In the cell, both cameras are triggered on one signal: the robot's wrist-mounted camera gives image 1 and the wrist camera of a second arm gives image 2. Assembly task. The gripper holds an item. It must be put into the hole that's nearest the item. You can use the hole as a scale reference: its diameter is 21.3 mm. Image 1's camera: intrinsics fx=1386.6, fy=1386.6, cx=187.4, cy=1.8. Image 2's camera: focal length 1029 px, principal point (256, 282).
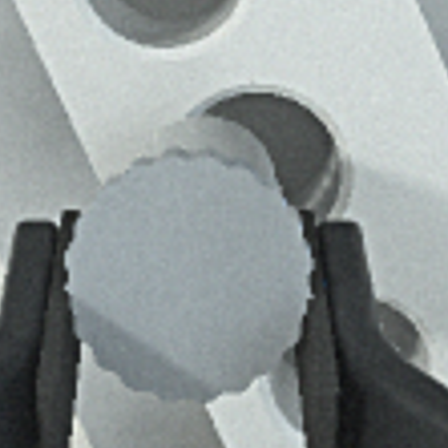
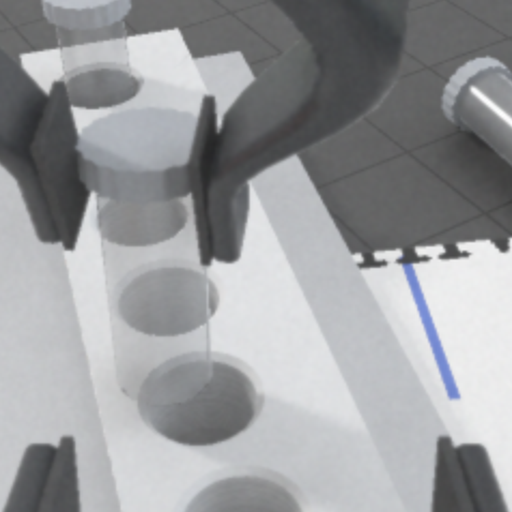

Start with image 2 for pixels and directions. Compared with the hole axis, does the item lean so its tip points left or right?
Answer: left

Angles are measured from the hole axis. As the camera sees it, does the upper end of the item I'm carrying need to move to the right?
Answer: No

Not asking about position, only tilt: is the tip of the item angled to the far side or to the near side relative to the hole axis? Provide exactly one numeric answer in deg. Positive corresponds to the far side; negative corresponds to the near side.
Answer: -7

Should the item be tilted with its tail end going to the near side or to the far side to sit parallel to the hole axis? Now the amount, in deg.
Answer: near side, 7°

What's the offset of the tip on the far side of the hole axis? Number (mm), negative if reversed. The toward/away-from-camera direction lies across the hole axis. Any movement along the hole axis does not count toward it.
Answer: 1.9

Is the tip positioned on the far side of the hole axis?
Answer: yes
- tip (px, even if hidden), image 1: (204, 185)
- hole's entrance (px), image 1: (258, 176)
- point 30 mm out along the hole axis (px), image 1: (258, 254)
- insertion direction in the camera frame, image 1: [0.05, -0.15, 0.99]
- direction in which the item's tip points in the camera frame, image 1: [0.04, -0.03, 1.00]
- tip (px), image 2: (164, 377)
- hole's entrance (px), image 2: (201, 396)
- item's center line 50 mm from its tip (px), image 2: (145, 138)
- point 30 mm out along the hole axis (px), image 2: (189, 279)
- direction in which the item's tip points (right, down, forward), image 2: [0.01, 0.81, 0.58]
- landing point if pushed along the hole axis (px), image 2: (166, 393)
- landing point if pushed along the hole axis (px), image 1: (206, 175)
